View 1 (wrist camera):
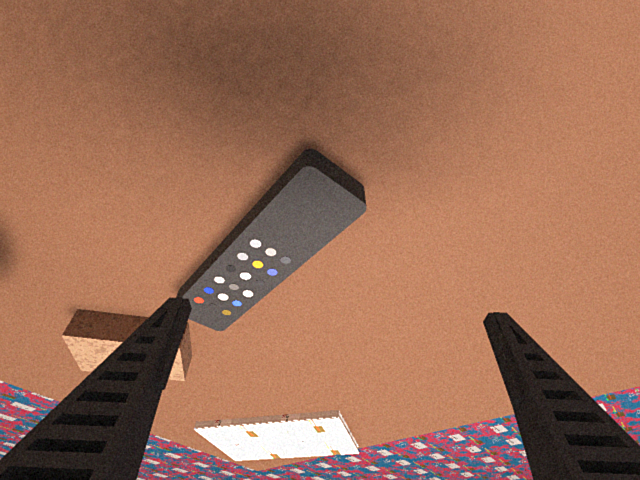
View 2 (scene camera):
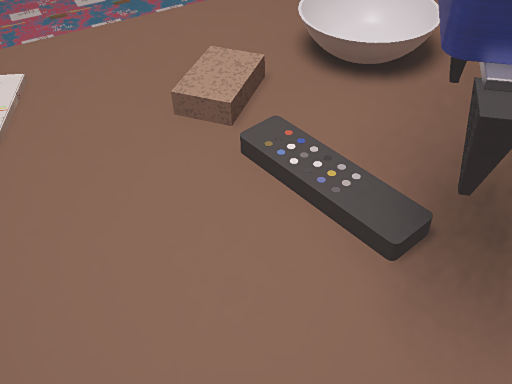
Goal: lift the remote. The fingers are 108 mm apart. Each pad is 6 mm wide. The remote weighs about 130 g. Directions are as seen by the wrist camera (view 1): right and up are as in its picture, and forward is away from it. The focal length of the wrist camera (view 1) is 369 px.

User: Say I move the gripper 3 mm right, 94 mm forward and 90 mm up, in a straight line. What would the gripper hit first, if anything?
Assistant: The table

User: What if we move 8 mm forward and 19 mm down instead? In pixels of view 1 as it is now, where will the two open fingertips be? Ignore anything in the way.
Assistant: [197, 349] and [476, 361]

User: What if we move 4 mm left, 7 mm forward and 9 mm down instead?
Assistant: [185, 323] and [465, 335]

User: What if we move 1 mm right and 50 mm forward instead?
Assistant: [227, 286] and [441, 296]

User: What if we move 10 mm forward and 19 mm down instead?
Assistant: [199, 348] and [473, 360]

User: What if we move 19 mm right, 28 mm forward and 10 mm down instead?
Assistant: [256, 314] and [500, 325]

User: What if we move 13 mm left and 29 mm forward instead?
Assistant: [184, 291] and [427, 303]
